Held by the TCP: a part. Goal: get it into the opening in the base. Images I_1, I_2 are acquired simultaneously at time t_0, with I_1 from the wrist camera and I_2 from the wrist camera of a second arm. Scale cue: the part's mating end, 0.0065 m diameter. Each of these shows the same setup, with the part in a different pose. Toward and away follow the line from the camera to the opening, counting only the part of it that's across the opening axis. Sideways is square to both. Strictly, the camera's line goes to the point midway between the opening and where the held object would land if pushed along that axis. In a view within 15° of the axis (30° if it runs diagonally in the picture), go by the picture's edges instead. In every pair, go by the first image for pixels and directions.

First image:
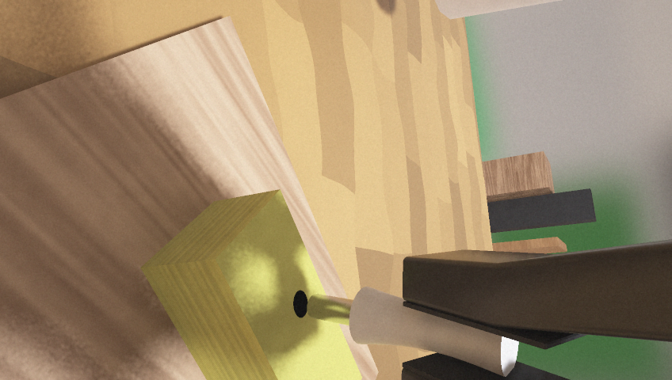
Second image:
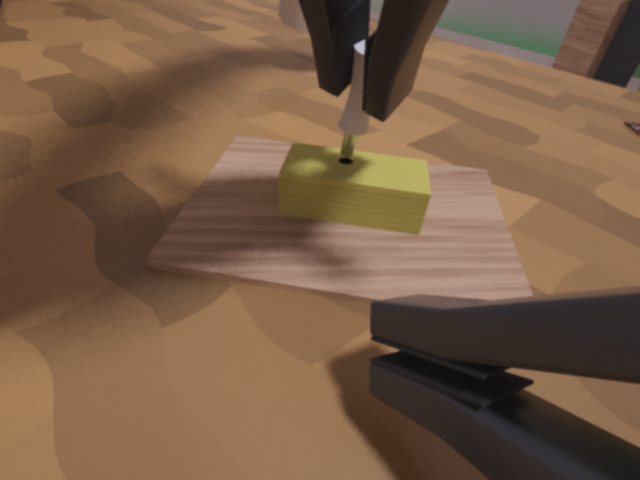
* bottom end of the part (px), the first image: x=313, y=305
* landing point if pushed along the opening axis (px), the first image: x=298, y=306
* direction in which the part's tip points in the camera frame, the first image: [-0.83, -0.02, 0.56]
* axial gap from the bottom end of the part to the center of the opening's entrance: 4.8 mm

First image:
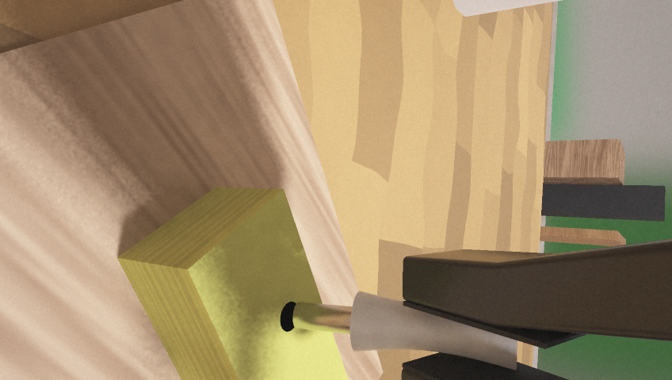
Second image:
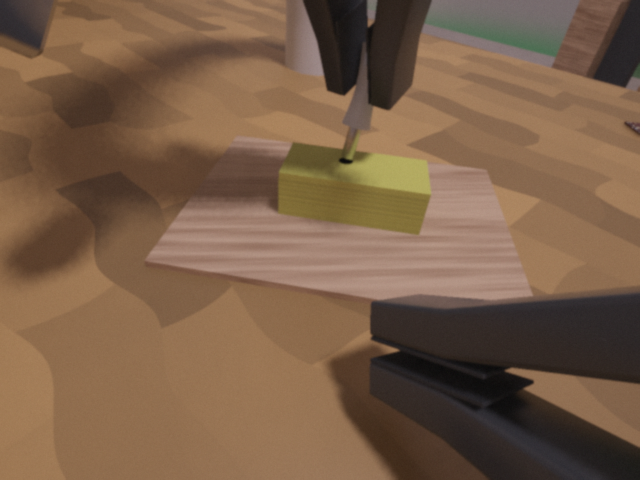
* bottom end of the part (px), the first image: x=297, y=314
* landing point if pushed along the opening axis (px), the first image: x=293, y=314
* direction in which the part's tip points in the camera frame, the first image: [-0.95, -0.01, 0.30]
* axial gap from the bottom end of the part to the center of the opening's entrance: 1.4 mm

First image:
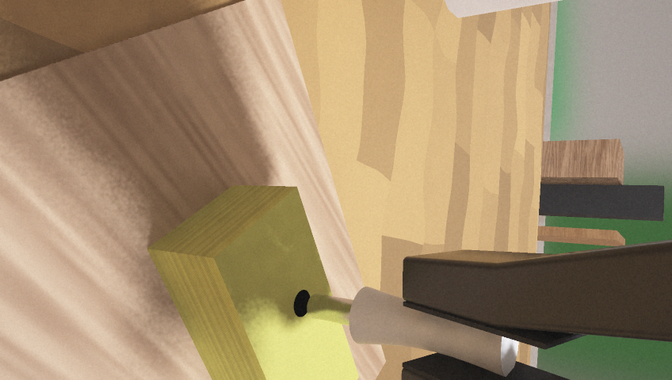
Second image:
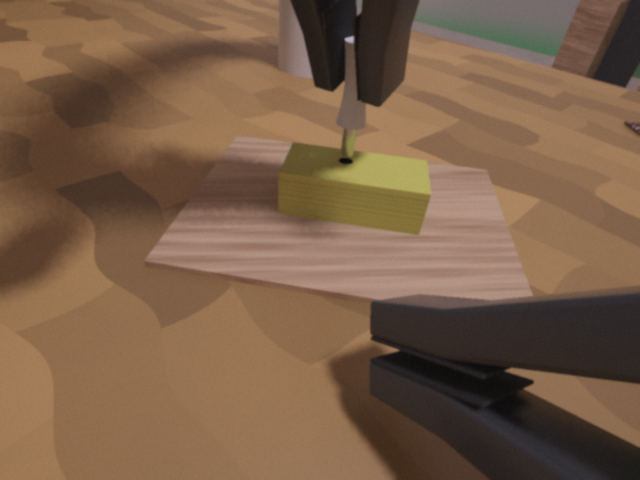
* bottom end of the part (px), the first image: x=313, y=305
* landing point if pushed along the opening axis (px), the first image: x=302, y=303
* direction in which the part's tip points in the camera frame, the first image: [-0.83, -0.02, 0.56]
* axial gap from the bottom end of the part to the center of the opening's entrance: 4.0 mm

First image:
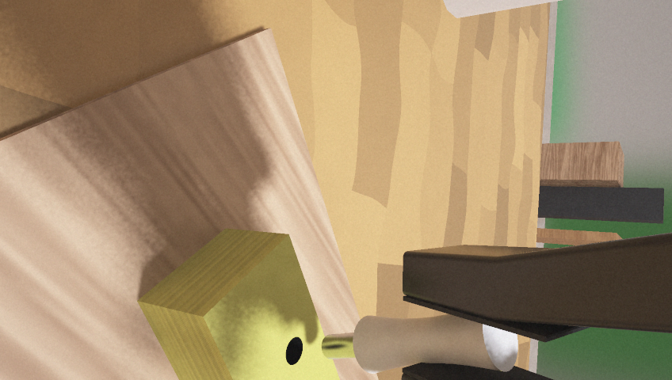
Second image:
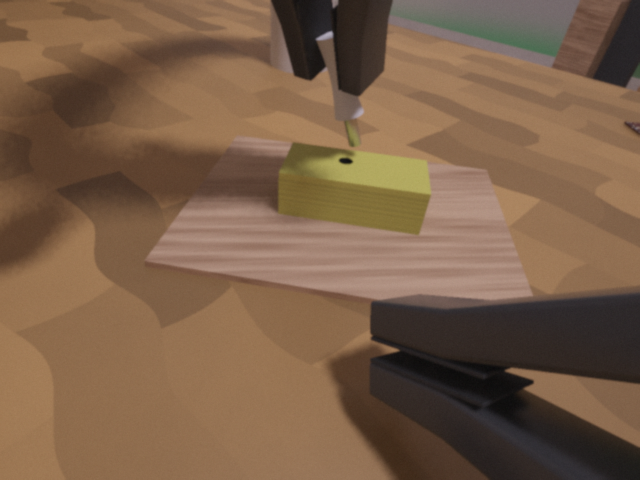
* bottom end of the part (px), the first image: x=329, y=346
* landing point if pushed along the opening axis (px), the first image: x=311, y=342
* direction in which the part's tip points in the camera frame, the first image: [-0.70, 0.26, 0.67]
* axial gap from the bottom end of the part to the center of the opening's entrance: 6.3 mm
